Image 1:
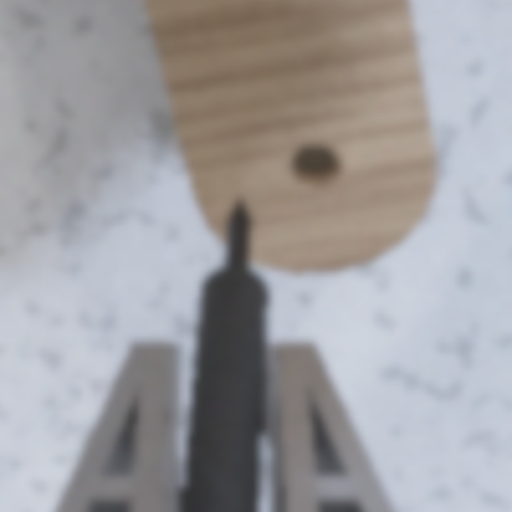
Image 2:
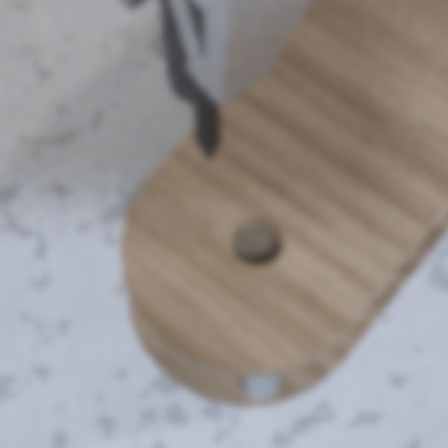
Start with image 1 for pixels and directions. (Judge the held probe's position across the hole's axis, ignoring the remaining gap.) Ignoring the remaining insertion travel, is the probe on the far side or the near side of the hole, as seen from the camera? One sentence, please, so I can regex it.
It is on the near side.
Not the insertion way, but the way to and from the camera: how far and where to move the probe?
0.8 mm farther from the camera
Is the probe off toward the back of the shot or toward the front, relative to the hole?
Toward the front
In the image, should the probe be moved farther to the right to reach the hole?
Yes
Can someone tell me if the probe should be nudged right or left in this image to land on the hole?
It should be nudged right.
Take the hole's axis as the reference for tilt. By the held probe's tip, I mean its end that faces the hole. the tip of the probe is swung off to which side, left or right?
right
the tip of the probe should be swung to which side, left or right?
left
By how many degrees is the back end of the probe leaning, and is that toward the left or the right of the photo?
3°, toward the left.
